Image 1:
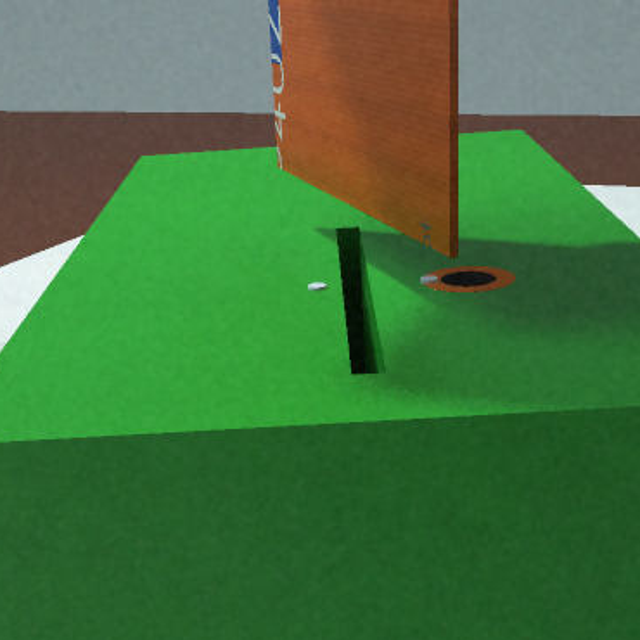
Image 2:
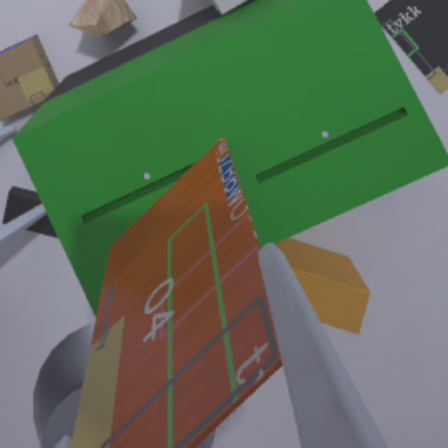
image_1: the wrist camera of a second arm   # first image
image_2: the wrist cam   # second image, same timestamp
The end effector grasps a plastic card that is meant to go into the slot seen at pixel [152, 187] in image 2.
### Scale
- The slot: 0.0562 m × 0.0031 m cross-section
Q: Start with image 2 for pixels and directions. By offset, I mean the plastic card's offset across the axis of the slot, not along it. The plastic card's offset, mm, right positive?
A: 5.2 mm

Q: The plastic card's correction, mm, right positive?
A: -5.2 mm

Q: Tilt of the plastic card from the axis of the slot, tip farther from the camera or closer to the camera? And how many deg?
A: 0.5° closer

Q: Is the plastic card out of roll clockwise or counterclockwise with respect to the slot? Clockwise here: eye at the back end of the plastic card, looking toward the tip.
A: Counterclockwise

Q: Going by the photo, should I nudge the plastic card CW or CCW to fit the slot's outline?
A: Nudge it 18.6° CW.

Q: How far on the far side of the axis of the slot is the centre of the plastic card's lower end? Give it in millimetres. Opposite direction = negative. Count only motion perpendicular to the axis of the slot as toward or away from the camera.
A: -2.8

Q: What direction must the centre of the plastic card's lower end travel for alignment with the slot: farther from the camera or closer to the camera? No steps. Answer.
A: Farther
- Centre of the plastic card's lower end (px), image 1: (352, 205)
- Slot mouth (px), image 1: (356, 286)
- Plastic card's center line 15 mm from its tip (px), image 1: (347, 69)
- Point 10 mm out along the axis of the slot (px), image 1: (352, 197)
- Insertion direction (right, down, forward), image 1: [0.07, 0.92, 0.38]
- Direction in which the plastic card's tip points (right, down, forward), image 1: [0.06, 0.92, 0.38]
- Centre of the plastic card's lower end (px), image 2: (167, 191)
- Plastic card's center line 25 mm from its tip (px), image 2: (167, 235)
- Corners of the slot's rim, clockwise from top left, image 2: (80, 215), (222, 149), (226, 158), (84, 223)
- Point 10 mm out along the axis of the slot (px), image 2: (151, 201)
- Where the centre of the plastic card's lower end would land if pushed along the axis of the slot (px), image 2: (167, 180)
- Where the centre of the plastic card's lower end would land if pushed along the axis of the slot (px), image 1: (355, 271)
